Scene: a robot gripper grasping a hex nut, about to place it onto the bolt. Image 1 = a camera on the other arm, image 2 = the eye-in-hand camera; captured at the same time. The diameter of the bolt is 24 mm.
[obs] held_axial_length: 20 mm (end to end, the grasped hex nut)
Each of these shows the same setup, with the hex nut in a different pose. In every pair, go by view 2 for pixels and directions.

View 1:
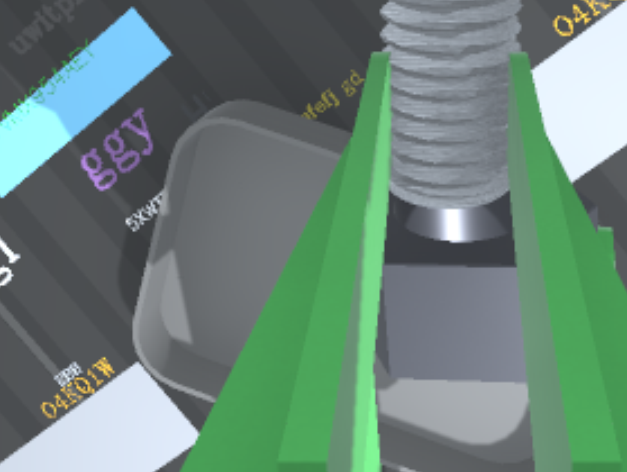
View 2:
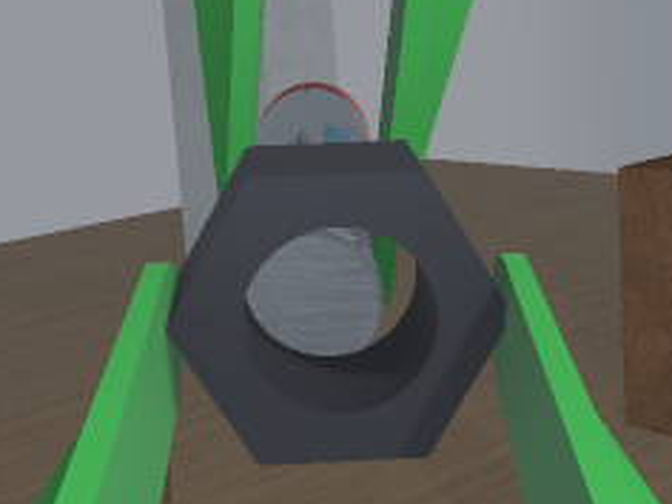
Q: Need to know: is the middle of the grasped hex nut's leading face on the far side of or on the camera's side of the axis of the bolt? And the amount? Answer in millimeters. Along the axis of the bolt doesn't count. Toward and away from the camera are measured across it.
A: camera's side, 5.6 mm

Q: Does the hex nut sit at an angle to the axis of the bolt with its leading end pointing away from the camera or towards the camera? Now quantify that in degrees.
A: 0°

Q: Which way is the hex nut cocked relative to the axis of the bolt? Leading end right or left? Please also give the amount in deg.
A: left, 4°

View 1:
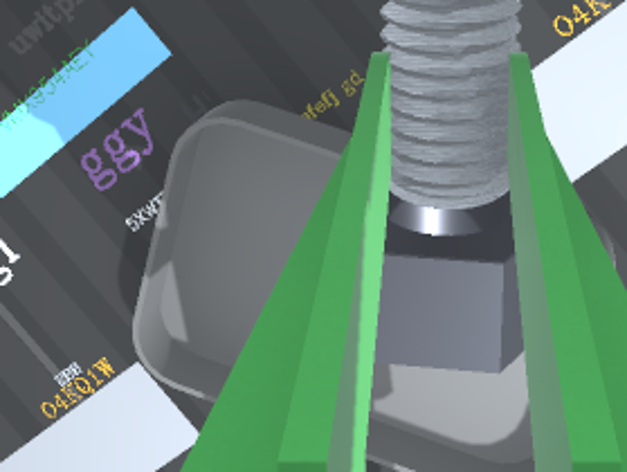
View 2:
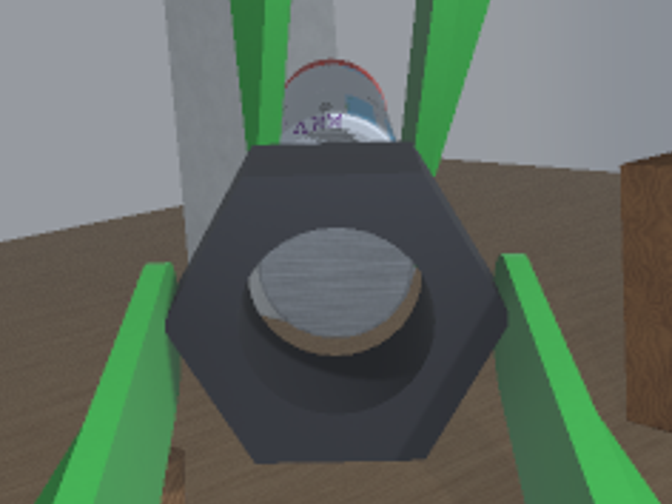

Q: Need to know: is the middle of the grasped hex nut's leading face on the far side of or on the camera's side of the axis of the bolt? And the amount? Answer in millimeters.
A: 0.0 mm

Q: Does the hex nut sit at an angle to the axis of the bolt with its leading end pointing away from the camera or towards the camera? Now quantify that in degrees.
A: 0°

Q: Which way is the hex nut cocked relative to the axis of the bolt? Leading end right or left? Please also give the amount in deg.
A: 0°

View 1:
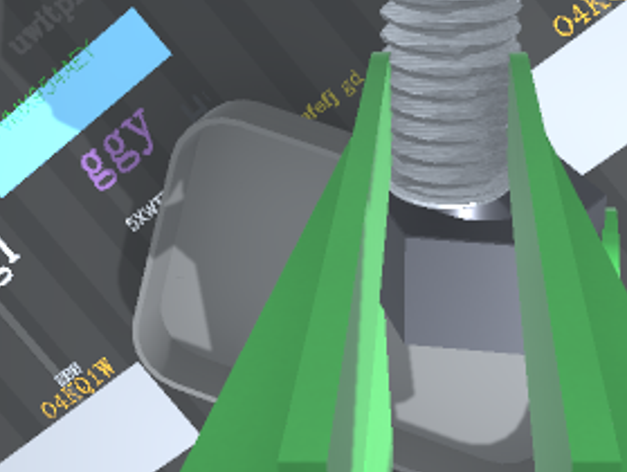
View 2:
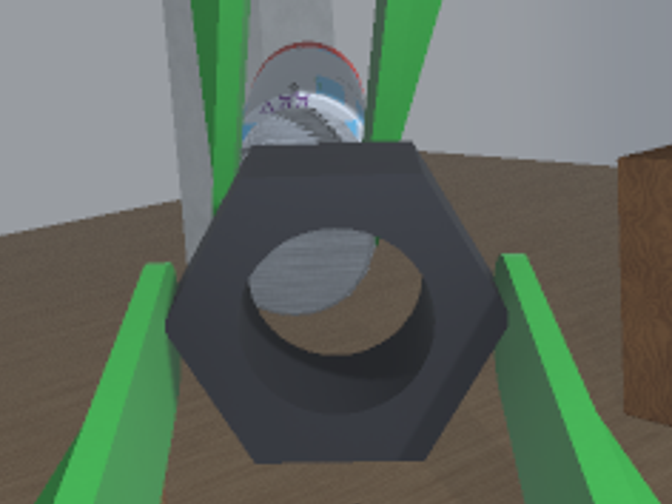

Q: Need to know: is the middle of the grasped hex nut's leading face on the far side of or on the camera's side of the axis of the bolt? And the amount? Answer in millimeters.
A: far side, 3.7 mm

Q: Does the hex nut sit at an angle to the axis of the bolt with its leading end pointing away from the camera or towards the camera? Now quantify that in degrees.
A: 0°

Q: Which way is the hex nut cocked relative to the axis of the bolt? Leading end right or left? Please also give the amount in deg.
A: 0°

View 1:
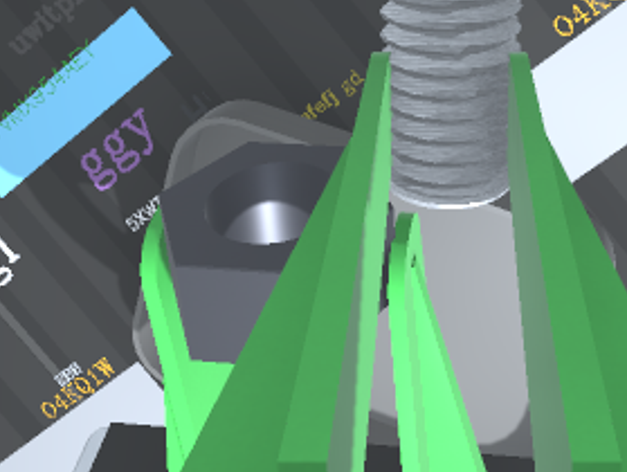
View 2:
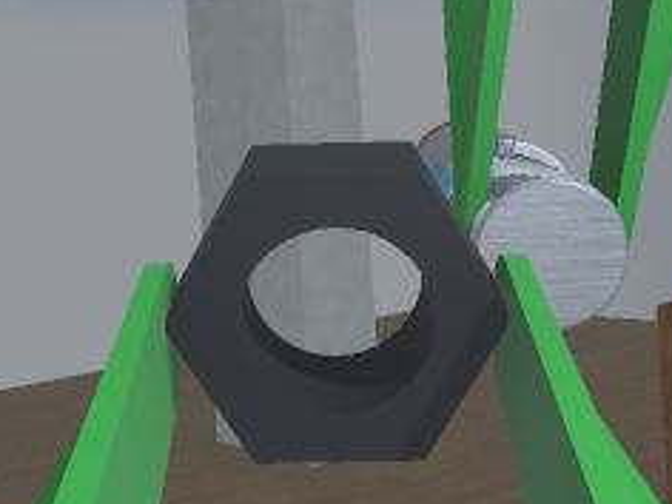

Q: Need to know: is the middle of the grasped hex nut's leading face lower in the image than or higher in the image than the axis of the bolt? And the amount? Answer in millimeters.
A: lower, 1.7 mm

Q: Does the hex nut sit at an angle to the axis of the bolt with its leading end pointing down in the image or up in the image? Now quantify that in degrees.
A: up, 7°

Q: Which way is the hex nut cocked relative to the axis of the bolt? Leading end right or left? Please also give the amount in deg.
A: left, 1°

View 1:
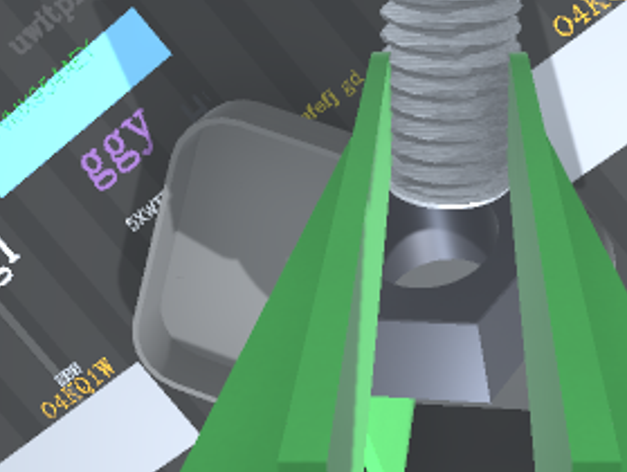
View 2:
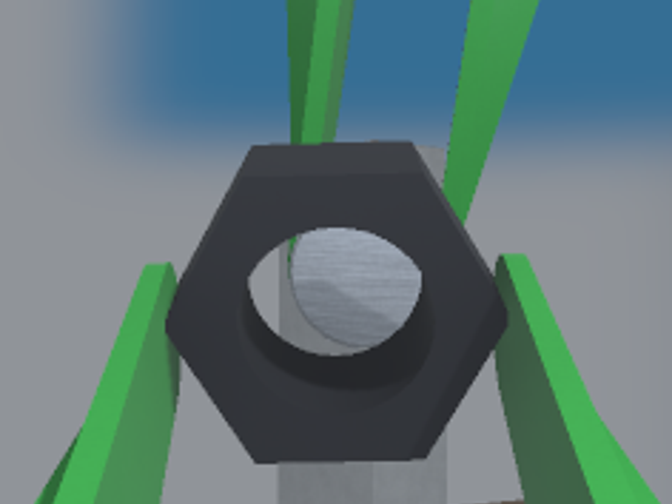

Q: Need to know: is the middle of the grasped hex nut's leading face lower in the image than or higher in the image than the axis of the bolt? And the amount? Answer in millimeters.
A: 0.0 mm

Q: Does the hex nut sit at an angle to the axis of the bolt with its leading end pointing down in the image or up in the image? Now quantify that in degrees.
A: up, 16°

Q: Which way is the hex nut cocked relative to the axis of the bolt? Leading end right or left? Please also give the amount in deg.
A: left, 6°
